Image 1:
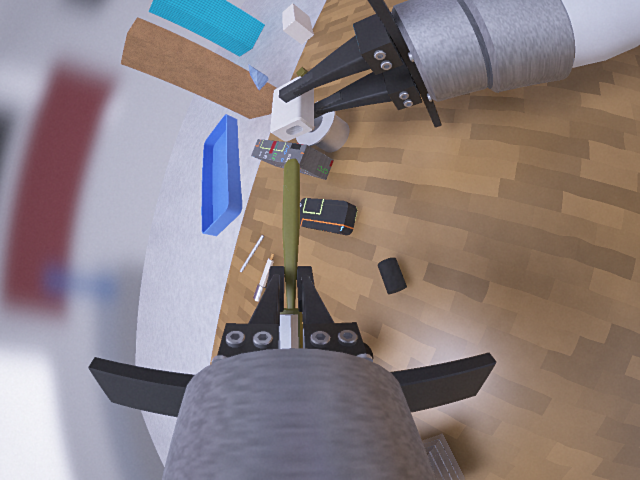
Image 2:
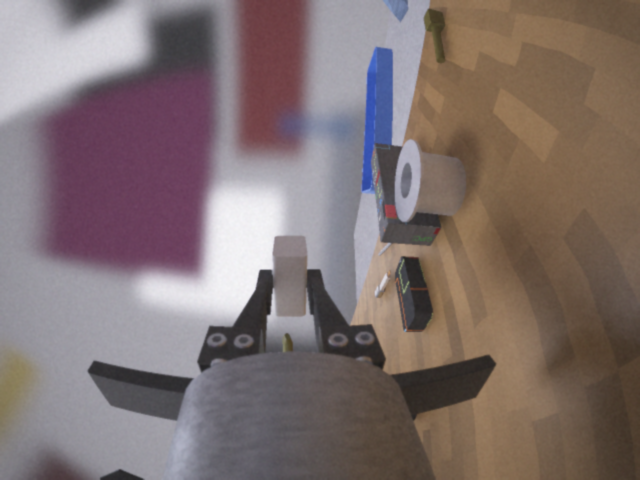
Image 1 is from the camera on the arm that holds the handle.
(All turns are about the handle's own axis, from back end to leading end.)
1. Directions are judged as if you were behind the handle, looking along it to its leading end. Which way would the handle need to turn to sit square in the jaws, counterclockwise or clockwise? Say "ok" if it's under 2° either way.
Clockwise
